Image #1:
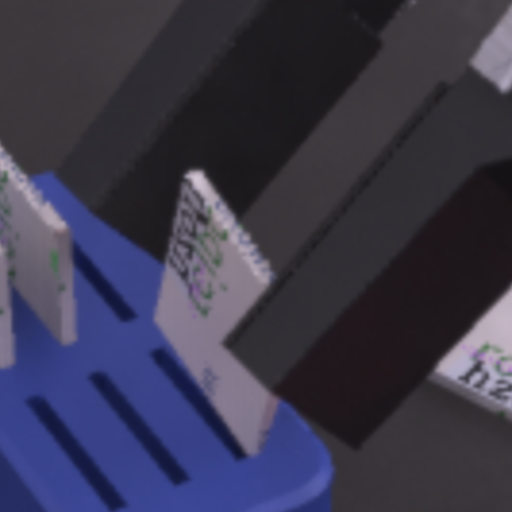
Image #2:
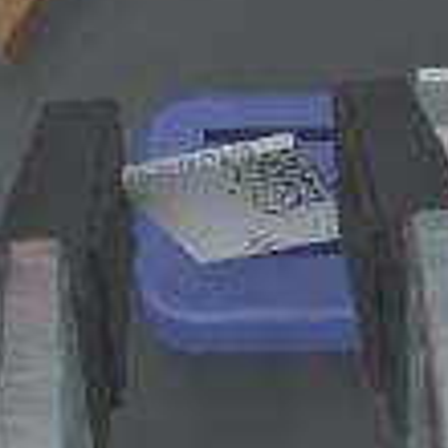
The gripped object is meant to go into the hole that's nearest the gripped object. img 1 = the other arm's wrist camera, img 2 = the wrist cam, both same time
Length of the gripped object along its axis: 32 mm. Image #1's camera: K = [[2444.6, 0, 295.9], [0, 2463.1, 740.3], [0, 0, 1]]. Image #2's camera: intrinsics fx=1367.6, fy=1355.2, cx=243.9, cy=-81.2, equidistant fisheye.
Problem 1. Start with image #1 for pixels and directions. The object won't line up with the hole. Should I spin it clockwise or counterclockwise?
Spin it 4° clockwise.
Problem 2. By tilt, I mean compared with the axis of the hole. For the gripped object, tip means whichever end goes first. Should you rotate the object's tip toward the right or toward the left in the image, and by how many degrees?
Toward the right, 8°
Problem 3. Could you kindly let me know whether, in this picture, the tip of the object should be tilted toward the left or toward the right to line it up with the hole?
The tip should be tilted toward the right.
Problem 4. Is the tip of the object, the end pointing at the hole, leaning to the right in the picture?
No
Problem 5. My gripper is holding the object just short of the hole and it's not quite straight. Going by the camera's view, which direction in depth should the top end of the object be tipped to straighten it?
Away from the camera
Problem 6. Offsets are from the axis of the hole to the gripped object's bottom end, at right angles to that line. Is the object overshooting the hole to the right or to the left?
right
